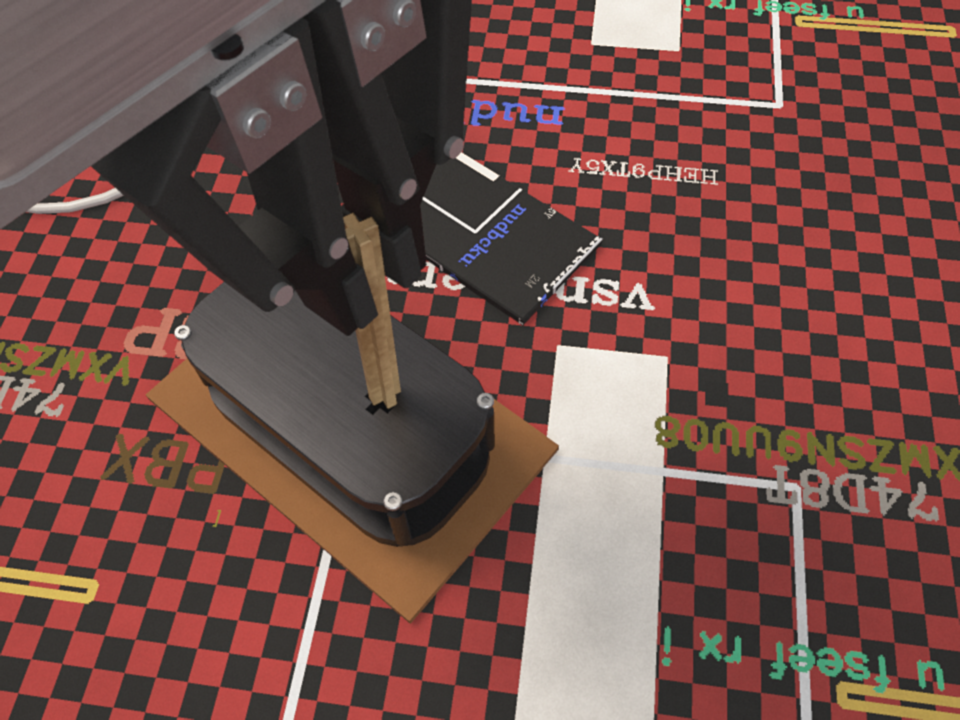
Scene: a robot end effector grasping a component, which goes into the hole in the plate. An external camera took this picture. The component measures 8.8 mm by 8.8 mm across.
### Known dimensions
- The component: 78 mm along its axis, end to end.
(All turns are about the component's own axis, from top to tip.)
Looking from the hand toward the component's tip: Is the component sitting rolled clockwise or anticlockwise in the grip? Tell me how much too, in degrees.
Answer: 18 deg clockwise
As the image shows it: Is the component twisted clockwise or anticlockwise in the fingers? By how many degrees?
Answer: 18 deg clockwise
